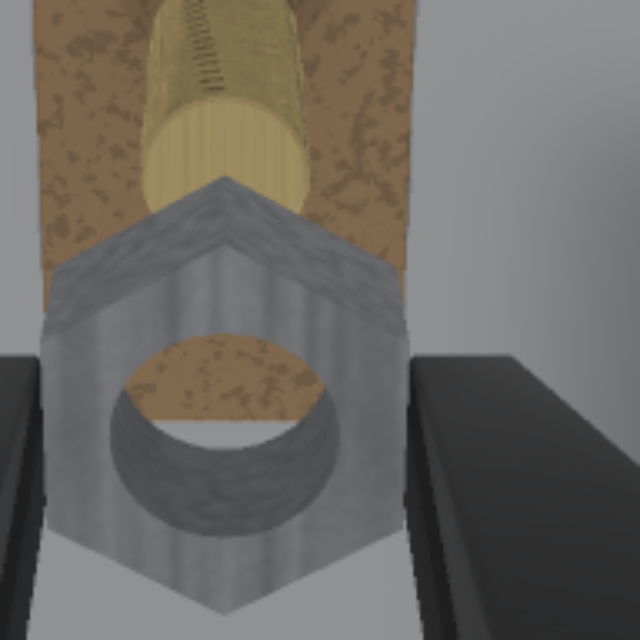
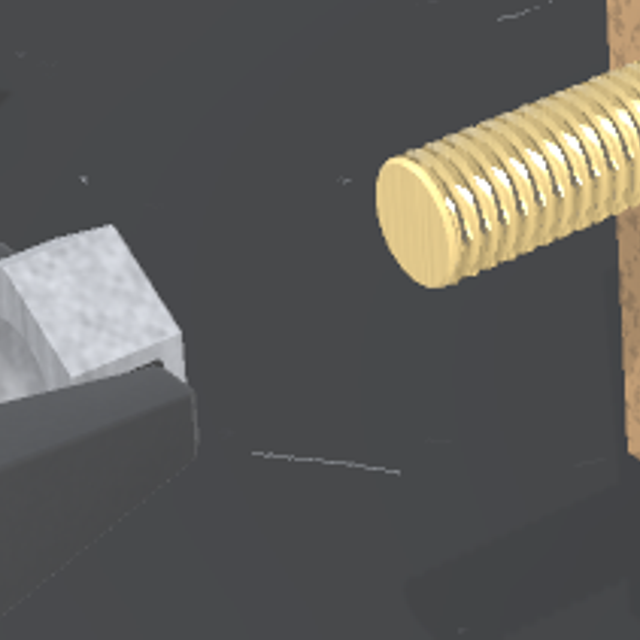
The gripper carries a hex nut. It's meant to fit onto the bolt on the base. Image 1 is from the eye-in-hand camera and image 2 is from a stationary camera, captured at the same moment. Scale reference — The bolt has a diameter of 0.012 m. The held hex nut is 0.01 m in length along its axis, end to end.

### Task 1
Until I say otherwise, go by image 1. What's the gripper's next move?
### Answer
It's lined up and straight, so slide it straight on.
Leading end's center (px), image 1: [224, 354]
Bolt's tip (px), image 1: [224, 176]
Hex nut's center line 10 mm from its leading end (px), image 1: [224, 436]
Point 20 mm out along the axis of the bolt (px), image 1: [224, 297]
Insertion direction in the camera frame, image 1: [0.02, -0.42, 0.91]
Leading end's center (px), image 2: [125, 343]
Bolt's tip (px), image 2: [412, 225]
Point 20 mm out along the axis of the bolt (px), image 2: [210, 307]
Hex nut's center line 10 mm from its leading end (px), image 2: [17, 387]
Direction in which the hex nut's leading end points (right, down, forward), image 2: [0.78, -0.25, 0.57]
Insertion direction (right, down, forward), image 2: [0.78, -0.25, 0.57]
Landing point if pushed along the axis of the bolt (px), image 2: [412, 225]
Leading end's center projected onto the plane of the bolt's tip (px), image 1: [224, 176]
